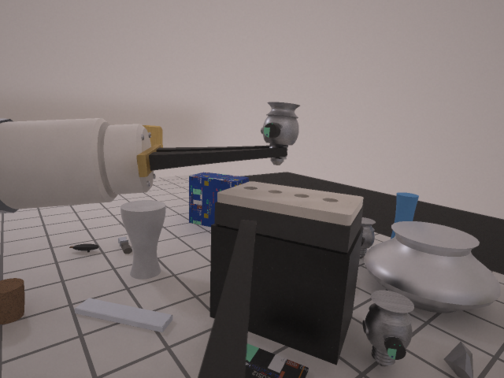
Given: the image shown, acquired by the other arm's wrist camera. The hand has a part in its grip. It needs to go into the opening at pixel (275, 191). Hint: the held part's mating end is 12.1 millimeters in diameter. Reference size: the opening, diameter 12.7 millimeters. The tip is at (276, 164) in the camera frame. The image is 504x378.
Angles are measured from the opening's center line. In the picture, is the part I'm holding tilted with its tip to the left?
Yes
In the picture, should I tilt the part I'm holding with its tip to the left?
No
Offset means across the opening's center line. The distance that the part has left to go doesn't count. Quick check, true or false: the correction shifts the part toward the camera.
True
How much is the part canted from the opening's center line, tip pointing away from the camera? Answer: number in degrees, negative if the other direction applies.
-3
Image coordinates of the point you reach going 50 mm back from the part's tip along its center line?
(283, 108)
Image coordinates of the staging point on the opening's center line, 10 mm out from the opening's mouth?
(275, 180)
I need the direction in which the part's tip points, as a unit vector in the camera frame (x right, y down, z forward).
[-0.10, 0.98, 0.17]
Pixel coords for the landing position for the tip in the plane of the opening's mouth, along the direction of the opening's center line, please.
(275, 188)
